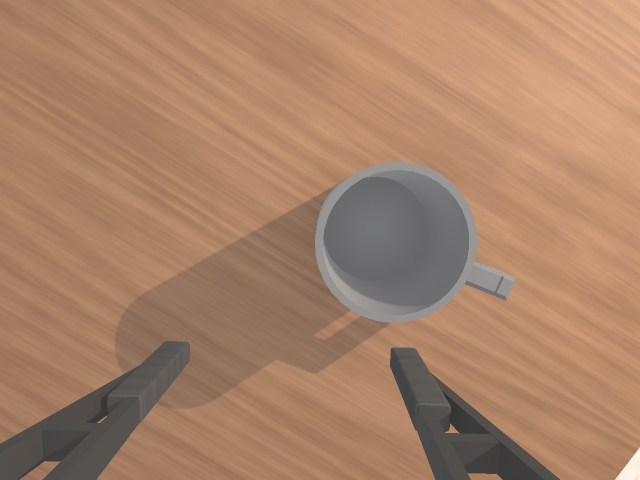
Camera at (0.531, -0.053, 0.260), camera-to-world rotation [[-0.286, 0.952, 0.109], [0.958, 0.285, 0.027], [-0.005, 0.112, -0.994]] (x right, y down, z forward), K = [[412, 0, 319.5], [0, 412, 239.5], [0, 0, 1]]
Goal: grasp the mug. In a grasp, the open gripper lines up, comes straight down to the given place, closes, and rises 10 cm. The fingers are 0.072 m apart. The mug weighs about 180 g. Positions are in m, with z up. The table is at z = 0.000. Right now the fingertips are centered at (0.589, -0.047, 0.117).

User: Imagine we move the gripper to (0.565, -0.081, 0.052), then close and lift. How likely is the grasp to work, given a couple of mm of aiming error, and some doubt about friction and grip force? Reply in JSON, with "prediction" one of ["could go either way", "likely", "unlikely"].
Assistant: {"prediction": "could go either way"}

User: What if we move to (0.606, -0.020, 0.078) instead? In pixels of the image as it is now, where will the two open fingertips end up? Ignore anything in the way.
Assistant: (265, 370) and (422, 374)

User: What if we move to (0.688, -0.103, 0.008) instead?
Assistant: (122, 403) and (233, 407)
